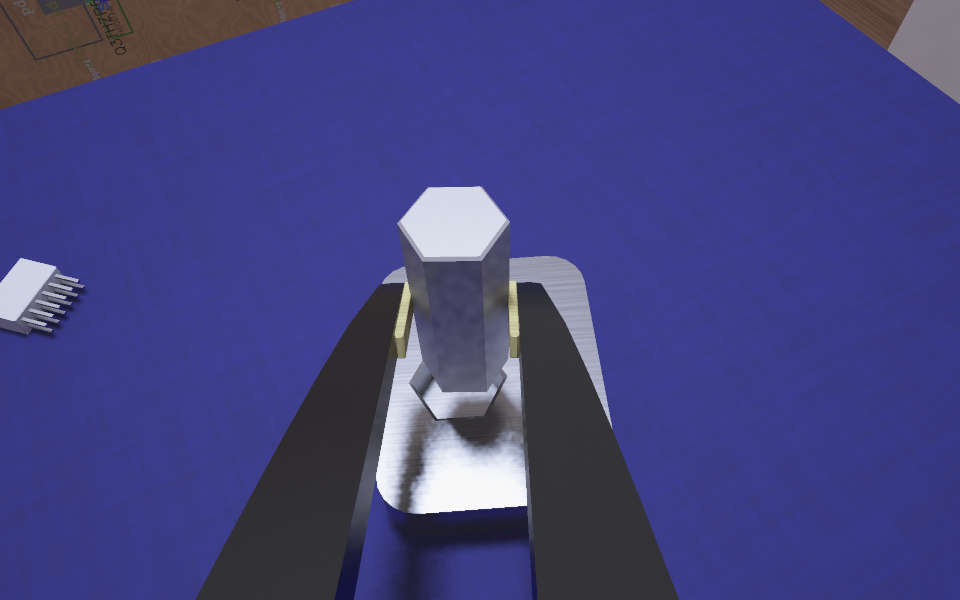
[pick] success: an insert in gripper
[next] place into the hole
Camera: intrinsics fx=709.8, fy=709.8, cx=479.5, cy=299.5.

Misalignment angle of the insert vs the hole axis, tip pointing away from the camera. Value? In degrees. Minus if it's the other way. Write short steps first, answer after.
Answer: Tip at (465, 359)
50 mm back along its center line: (453, 228)
If it were straight, that would be at (456, 232)
The difference has a component of 3.7 px away from the camera
At about 4.02 px/mm, that's 3.7 / 4.02 = 0.9 mm
Its top leans asin(0.9 / 50) = 1° that way, so its tip points towards the camera
=> -1
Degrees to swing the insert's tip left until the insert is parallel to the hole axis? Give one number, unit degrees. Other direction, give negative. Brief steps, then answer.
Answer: Tip at (465, 359)
50 mm back along its center line: (453, 228)
If it were straight, that would be at (456, 232)
The difference has a component of 1.7 px left
At about 5.2 px/mm, that's 1.7 / 5.2 = 0.3 mm
Its top leans asin(0.3 / 50) = 0° that way
=> 0
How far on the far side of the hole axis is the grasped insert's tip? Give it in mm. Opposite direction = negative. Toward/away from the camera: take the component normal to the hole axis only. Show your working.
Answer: Tip at (465, 359), hole at (458, 379)
Gap along the axis ≈ 16.7 mm
Pushed straight in, it lands at (467, 390)
Its miss has a component of 11.5 px towards the camera
Scale that way ≈ 3.3 px/mm
Offset = 11.5 / 3.3 = 3.5 mm
=> -3.5
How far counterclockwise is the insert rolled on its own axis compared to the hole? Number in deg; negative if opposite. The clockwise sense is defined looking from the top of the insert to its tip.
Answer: -4
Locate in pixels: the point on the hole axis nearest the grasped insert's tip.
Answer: (455, 348)
